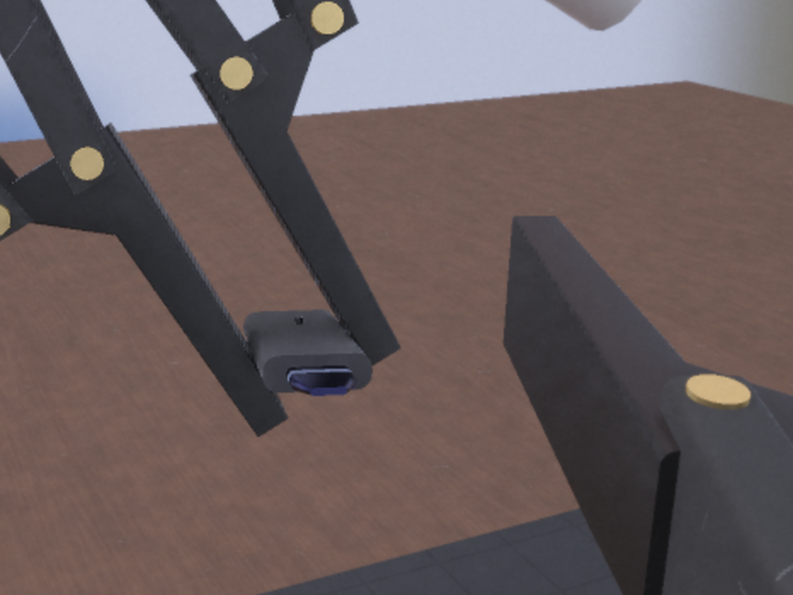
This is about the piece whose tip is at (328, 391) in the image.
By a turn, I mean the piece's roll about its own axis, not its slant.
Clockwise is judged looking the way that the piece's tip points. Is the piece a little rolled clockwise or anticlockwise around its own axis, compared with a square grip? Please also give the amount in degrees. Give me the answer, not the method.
30 deg anticlockwise
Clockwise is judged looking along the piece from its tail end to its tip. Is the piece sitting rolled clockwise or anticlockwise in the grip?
Anticlockwise
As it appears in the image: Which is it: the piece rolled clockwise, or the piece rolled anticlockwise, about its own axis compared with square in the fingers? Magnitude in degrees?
30 deg clockwise
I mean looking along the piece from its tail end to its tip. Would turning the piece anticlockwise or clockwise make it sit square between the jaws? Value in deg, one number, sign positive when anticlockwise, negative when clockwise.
-30
